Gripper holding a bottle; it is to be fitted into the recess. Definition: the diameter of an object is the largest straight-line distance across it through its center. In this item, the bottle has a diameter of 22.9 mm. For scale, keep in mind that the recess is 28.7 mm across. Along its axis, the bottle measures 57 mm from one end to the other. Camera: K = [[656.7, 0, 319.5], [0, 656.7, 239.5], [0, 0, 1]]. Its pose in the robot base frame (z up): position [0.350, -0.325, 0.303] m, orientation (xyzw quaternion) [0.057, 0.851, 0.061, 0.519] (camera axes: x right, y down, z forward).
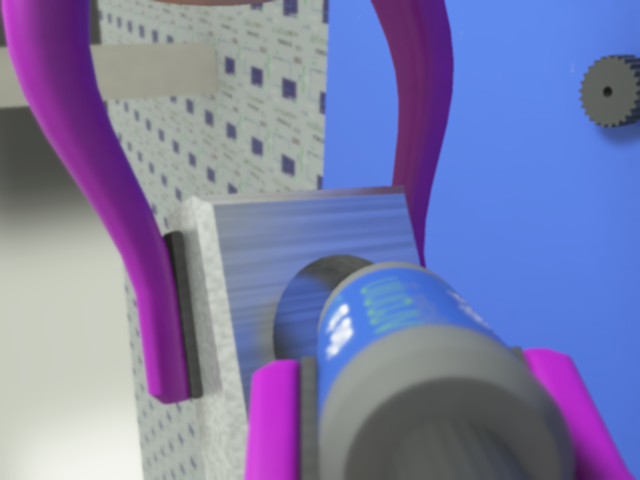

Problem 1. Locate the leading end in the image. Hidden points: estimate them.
(391, 331)
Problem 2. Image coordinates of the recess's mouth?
(350, 338)
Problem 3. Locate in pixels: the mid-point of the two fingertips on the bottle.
(410, 365)
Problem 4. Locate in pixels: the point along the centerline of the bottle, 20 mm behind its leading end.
(409, 377)
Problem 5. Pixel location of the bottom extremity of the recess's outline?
(364, 426)
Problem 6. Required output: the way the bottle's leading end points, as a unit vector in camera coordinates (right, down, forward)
[-0.01, -0.15, 0.99]
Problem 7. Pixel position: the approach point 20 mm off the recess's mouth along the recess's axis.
(425, 327)
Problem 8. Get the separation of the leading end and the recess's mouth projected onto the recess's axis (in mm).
10
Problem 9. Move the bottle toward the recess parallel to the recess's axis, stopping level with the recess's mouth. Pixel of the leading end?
(356, 337)
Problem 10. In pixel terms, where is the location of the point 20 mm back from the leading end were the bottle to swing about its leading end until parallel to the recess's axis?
(482, 317)
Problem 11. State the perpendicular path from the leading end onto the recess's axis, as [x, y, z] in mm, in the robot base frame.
[-0.1, -0.1, 1.2]
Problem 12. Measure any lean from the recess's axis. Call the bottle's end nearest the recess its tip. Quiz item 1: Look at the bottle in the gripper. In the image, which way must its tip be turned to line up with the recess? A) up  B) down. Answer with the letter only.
B
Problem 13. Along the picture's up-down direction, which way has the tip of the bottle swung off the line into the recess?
Upward
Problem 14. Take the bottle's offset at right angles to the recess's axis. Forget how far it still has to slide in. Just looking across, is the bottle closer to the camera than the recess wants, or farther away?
farther away
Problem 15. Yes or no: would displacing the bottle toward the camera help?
Yes
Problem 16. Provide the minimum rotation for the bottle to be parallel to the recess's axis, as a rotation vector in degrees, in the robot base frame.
[4, -33, 15]
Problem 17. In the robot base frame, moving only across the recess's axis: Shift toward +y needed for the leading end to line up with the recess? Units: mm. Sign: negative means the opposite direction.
0
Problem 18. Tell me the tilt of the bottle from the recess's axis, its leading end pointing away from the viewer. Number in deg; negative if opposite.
+32
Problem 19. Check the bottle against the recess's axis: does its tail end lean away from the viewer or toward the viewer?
toward
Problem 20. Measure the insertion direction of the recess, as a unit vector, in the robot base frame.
[0.98, 0.16, 0.08]
